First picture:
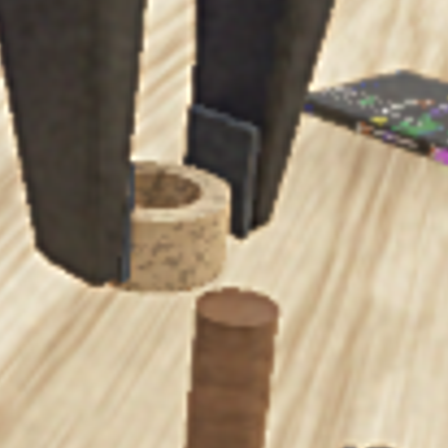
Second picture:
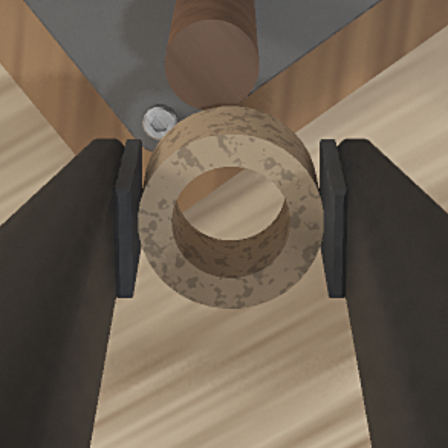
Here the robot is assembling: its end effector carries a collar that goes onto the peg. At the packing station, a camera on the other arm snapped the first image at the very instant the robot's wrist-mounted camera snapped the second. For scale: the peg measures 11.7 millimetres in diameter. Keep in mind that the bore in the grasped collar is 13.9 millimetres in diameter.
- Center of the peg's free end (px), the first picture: [237, 306]
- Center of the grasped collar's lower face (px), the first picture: [149, 260]
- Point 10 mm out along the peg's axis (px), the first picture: [243, 240]
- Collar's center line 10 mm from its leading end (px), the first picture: [153, 196]
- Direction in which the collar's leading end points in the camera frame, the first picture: [-0.04, 0.89, 0.46]
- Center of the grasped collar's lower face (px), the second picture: [230, 188]
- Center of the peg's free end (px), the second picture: [211, 65]
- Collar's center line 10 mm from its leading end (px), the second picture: [230, 219]
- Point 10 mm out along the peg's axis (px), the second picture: [210, 89]
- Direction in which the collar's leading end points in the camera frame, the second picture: [0.00, -0.21, 0.98]
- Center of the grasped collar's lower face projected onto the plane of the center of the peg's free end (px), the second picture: [230, 182]
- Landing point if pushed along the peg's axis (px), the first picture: [149, 272]
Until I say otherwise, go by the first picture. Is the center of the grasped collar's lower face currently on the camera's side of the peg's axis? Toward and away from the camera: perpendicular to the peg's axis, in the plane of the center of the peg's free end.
No
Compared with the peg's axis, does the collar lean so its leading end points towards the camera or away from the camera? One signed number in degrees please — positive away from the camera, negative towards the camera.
1
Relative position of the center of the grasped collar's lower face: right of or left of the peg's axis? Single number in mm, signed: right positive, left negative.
-12.8
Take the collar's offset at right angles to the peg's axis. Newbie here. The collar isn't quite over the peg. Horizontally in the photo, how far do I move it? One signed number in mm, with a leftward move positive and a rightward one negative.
-12.8 mm
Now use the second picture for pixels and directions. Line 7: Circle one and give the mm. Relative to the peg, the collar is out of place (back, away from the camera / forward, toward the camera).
Back, away from the camera, 15.4 mm
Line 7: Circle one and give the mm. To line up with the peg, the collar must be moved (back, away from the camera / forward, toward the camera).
Forward, toward the camera, 15.4 mm
